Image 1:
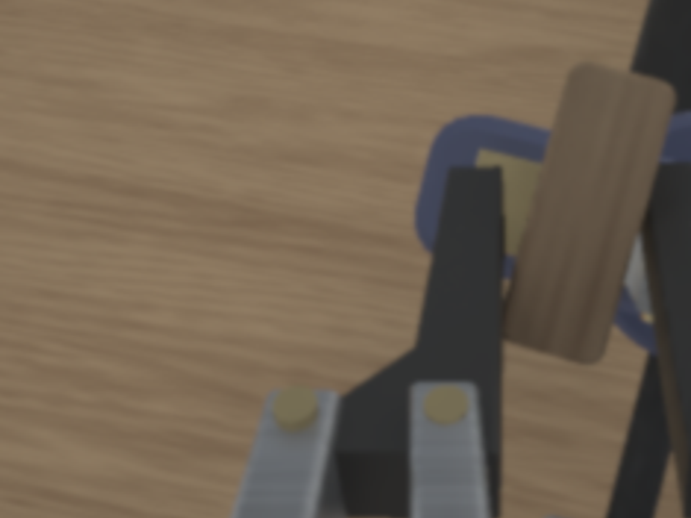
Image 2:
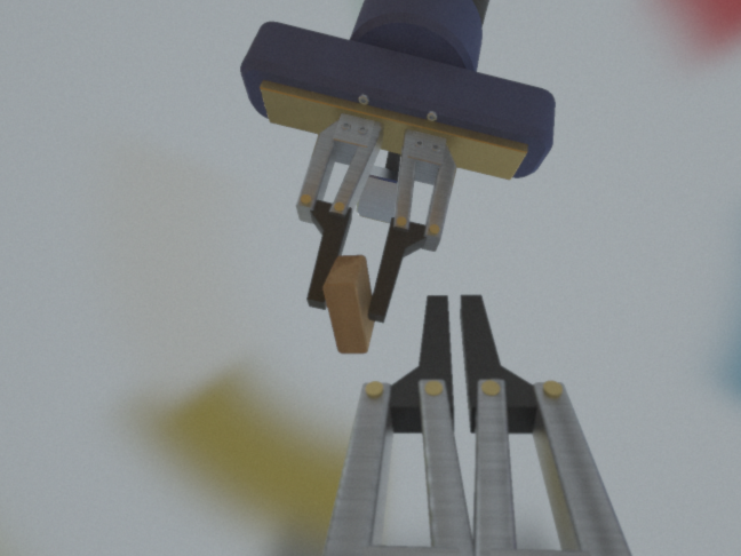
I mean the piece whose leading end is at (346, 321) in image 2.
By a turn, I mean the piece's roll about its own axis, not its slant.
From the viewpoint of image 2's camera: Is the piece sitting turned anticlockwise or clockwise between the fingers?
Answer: Anticlockwise
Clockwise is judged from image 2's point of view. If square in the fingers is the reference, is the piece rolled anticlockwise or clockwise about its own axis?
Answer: Anticlockwise
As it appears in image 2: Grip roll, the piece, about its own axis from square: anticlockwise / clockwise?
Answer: Anticlockwise
